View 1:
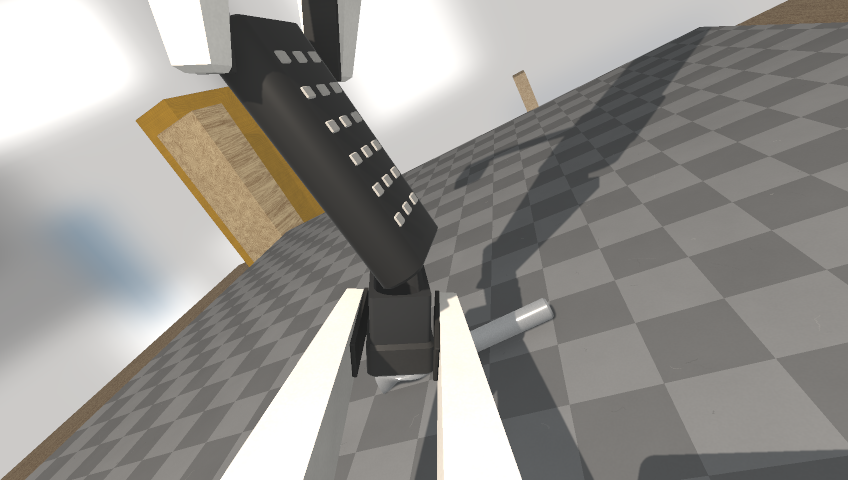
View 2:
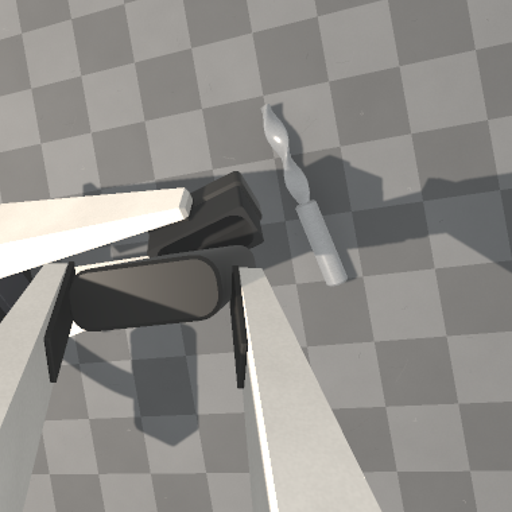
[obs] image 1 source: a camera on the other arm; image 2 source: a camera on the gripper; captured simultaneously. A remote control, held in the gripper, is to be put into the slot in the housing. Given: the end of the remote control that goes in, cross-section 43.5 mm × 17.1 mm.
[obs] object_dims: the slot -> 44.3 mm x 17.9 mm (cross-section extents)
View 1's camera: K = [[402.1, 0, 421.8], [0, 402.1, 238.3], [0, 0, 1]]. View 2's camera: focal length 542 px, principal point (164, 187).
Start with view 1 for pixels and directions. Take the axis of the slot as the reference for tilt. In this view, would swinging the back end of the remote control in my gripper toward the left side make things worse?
Yes
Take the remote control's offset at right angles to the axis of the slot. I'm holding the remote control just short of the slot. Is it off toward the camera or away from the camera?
It's off toward the camera.
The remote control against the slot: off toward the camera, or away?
toward the camera
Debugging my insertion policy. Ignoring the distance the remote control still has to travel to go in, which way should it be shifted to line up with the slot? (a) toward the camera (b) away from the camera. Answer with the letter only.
b
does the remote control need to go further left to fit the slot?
yes
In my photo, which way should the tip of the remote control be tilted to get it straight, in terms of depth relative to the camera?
Away from the camera
